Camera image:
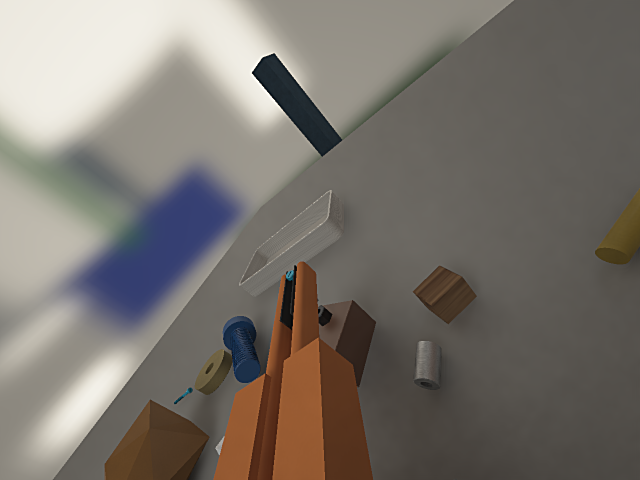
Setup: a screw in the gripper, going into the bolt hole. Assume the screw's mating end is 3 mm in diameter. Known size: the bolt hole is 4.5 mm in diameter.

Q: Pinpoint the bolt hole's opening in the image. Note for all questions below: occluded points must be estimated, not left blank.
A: (317, 311)
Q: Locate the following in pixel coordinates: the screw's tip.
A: (316, 300)
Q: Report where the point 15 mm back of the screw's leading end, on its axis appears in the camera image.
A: (301, 285)
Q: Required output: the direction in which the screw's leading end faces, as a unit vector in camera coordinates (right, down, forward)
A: [0.56, 0.67, 0.49]
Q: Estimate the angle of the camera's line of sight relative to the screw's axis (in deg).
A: 52
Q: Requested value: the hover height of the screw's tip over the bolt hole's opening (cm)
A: 0.6
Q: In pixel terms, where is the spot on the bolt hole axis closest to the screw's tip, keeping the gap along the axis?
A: (311, 306)
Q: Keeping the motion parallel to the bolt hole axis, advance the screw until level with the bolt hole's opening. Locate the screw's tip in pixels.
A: (323, 306)
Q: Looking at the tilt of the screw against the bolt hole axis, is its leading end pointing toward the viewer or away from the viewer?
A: Away
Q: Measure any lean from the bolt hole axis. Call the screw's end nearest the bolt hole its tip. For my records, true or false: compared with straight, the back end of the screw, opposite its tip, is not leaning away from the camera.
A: True
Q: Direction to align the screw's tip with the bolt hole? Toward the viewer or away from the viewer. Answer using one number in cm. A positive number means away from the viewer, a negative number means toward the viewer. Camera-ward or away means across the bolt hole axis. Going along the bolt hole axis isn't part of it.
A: 0.1
